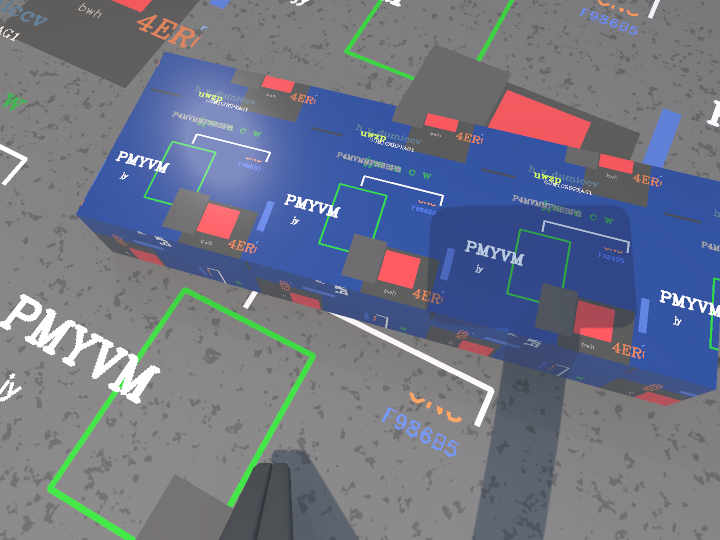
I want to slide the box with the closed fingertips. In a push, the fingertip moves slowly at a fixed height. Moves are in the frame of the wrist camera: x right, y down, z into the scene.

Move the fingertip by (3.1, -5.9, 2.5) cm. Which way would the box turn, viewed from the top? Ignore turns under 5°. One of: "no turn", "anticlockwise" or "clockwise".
no turn

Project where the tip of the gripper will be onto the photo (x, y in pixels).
(393, 238)

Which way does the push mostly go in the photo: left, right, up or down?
up

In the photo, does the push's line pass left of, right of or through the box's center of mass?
Through it
